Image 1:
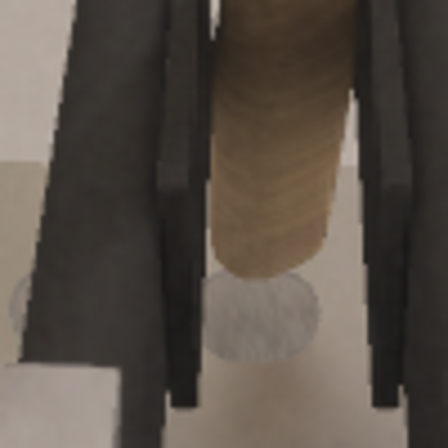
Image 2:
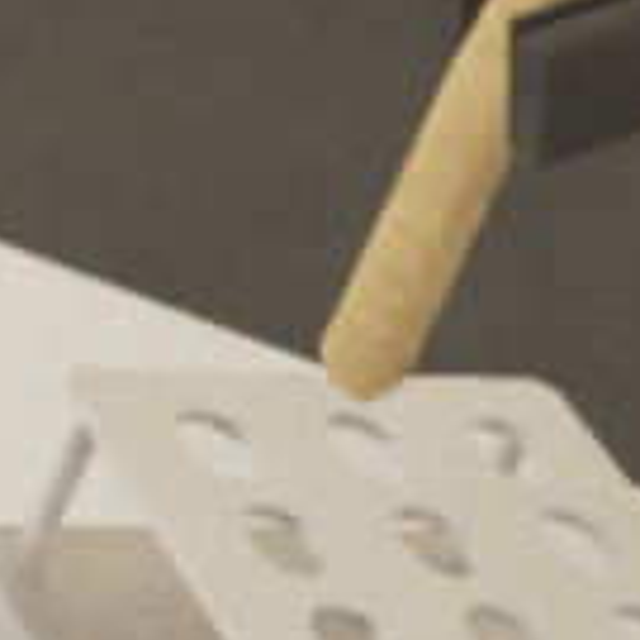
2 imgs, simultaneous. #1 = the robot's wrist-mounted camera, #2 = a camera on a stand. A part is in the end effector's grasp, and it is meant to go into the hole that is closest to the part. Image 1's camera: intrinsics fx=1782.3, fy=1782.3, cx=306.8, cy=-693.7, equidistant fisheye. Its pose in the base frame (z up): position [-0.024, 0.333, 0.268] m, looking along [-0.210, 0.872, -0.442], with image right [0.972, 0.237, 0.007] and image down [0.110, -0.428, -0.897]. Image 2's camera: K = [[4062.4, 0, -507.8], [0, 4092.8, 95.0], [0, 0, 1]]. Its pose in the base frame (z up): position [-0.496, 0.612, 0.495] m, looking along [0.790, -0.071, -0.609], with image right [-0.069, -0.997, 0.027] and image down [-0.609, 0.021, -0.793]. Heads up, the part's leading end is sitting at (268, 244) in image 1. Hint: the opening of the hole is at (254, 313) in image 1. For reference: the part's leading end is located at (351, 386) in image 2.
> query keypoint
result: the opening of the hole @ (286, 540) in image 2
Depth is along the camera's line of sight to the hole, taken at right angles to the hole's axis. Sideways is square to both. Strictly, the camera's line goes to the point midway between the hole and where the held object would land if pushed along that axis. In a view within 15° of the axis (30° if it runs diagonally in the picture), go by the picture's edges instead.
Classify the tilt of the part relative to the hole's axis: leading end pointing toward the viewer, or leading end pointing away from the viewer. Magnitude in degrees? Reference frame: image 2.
2 degrees toward
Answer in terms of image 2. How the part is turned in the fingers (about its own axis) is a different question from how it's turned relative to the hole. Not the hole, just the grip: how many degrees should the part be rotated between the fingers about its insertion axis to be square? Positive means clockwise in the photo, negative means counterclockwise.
27°
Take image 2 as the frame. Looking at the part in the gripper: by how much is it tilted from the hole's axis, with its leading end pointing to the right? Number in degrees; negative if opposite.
1
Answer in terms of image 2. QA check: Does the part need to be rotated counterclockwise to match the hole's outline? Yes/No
No
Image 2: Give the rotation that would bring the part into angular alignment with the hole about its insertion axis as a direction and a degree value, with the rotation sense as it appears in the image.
clockwise 27 deg
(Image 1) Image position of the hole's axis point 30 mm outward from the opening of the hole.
(250, 243)
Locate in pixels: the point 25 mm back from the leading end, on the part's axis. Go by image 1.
(274, 170)
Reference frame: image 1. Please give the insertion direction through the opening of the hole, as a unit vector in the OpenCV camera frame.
[-0.01, 0.74, 0.67]
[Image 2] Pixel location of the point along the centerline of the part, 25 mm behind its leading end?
(416, 249)
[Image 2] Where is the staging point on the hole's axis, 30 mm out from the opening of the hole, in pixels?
(364, 386)
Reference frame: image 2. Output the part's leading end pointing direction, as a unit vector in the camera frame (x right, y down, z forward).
[-0.28, 0.83, 0.49]
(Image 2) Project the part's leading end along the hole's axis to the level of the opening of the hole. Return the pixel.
(278, 532)
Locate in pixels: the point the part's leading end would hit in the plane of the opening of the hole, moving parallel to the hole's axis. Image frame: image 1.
(270, 310)
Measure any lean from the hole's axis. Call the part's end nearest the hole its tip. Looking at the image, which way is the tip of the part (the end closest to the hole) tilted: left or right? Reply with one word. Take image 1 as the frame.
left
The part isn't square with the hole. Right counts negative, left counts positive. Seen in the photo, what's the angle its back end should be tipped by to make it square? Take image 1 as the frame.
2°
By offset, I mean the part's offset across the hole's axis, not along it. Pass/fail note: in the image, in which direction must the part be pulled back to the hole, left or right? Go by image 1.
Left
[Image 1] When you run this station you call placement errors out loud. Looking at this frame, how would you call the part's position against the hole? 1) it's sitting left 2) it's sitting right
2
